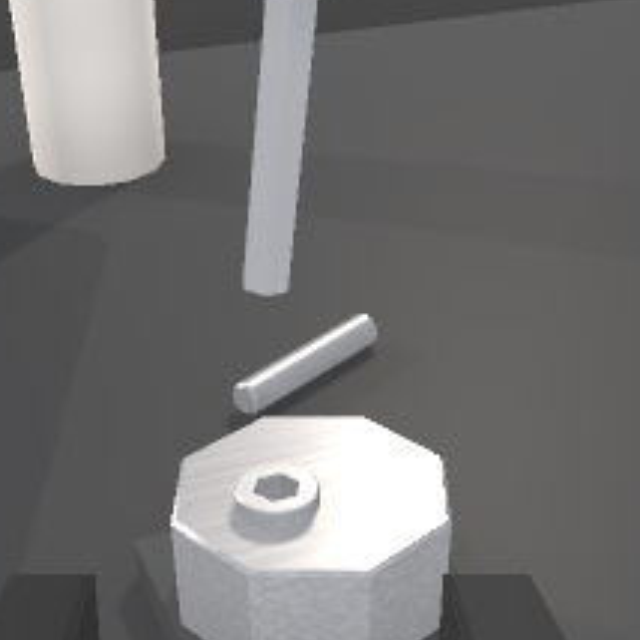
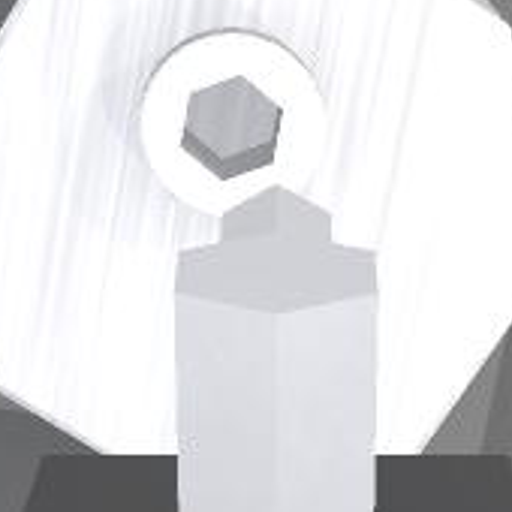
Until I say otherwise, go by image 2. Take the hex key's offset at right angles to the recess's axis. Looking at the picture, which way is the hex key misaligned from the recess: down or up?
Down

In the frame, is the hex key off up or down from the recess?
down

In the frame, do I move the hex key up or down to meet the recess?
up

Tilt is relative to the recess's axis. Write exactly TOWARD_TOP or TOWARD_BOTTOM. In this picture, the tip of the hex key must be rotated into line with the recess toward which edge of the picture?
TOWARD_BOTTOM

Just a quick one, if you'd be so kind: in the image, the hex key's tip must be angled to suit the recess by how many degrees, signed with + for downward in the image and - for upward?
+7.1°

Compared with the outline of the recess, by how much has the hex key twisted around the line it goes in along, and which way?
Anticlockwise, 10.6°.

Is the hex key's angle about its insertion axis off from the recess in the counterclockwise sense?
Yes.

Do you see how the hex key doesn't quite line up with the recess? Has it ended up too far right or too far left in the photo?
It's ended up too far right.
